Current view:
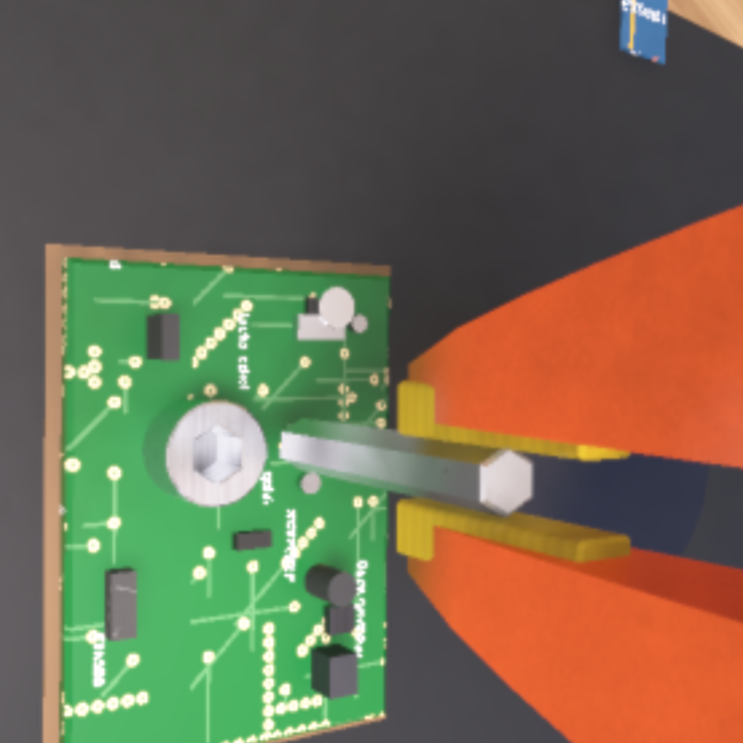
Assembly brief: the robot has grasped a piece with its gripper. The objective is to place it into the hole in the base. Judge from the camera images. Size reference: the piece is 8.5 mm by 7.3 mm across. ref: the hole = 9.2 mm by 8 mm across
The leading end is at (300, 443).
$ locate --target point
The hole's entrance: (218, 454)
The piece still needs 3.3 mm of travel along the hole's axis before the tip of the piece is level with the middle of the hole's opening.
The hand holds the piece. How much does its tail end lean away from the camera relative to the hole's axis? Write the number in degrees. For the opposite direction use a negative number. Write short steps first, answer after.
Leading end at (300, 443)
50 mm back along its center line: (465, 474)
If it were straight, that would be at (486, 477)
The difference has a component of 20.6 px closer to the camera
At about 6.41 px/mm, that's 20.6 / 6.41 = 3.2 mm
Its tail end leans asin(3.2 / 50) = 4° that way, so its leading end points farther from the camera
Answer: -4
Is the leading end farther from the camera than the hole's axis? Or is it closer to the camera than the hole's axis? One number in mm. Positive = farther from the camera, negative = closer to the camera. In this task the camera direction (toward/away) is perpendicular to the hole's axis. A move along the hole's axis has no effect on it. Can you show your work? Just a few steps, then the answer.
Leading end at (300, 443), hole at (218, 454)
Gap along the axis ≈ 3.3 mm
Pushed straight in, it lands at (291, 442)
Its miss has a component of 68.4 px farther from the camera
Scale that way ≈ 5.6 px/mm
Offset = 68.4 / 5.6 = 12.2 mm
Answer: 12.2
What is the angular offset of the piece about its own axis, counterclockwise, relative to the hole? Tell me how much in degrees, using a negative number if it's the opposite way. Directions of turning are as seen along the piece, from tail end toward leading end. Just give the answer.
0
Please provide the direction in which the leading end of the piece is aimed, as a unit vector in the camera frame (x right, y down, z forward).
[-0.52, -0.01, 0.85]
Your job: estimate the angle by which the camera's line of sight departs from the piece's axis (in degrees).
24
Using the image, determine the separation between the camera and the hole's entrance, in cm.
17.1 cm
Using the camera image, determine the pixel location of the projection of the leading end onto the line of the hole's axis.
(227, 456)
